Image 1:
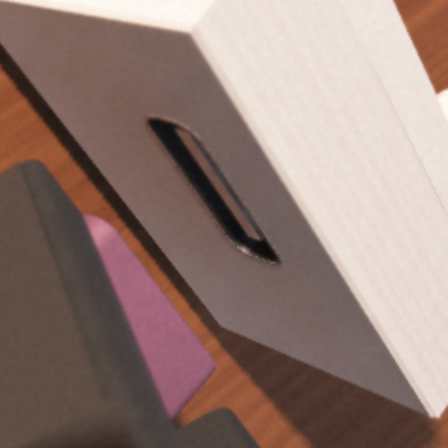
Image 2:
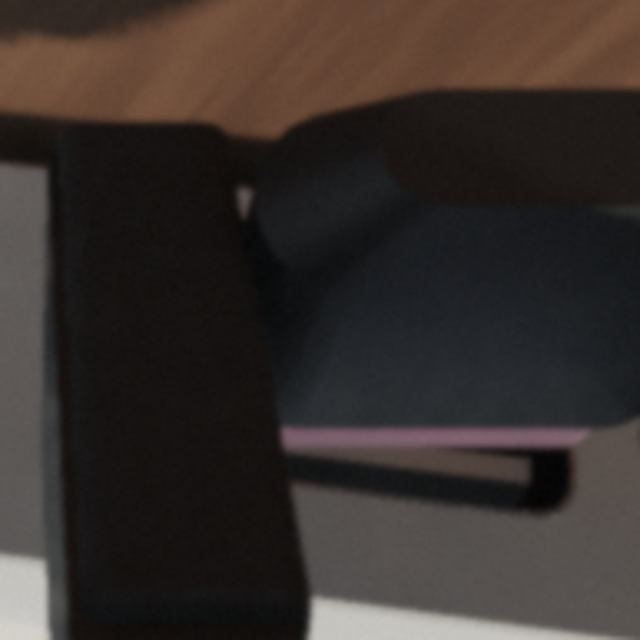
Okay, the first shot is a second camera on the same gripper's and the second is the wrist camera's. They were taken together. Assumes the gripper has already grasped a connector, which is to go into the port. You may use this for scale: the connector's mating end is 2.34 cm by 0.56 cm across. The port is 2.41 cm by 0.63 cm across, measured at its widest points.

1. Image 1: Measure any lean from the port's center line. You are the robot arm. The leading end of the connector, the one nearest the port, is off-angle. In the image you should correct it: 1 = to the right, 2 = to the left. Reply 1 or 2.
2
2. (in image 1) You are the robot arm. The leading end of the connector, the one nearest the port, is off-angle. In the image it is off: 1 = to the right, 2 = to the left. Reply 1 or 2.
1
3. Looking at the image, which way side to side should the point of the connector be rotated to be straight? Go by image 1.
Left
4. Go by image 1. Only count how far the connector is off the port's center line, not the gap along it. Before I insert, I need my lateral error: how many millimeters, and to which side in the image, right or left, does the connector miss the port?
1 mm, right
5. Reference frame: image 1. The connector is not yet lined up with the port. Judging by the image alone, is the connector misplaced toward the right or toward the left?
Toward the right
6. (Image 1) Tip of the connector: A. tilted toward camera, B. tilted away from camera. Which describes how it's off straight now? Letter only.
B
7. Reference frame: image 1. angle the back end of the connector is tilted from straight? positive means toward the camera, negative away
+4°
